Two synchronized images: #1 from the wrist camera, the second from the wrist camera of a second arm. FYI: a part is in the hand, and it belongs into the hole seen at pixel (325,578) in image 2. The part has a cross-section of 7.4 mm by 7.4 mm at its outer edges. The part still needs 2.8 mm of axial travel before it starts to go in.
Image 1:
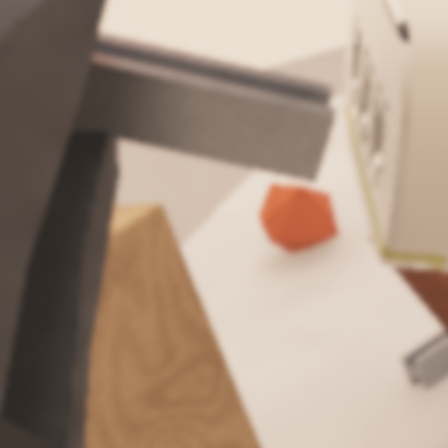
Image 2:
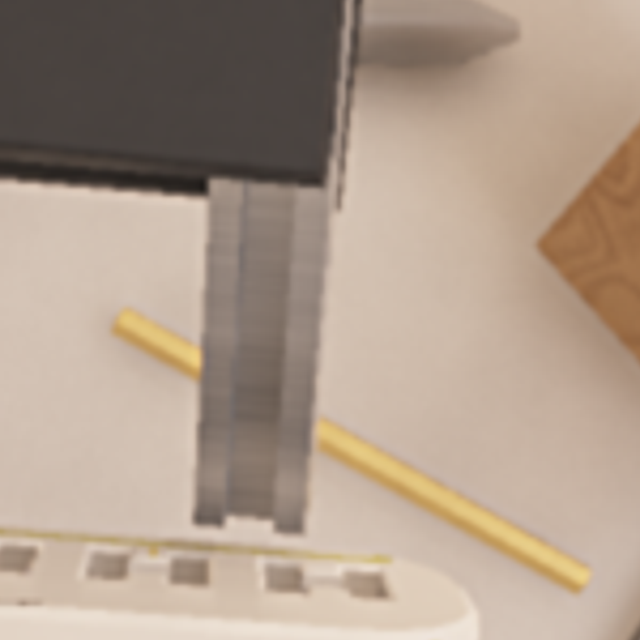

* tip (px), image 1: [324, 133]
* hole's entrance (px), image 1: [354, 64]
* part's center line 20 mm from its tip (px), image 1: [125, 88]
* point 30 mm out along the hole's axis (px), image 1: [56, 43]
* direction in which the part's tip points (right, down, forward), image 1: [0.97, 0.22, 0.11]
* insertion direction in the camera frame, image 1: [1.00, 0.07, 0.03]
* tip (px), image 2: [254, 510]
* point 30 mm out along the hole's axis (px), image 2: [372, 97]
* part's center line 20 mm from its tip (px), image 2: [273, 215]
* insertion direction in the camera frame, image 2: [-0.08, 0.97, 0.24]
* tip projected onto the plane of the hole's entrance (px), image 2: [250, 550]
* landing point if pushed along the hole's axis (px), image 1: [352, 135]
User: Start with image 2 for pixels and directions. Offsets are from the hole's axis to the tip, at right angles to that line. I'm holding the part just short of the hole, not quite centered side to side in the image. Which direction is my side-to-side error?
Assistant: Leftward.
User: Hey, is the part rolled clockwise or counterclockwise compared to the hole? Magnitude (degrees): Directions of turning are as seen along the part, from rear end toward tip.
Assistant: clockwise, 7°
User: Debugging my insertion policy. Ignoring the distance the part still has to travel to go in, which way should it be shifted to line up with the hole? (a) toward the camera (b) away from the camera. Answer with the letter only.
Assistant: a
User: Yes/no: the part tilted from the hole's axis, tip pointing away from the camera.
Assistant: yes
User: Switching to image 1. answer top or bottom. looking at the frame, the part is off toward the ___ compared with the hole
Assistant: bottom
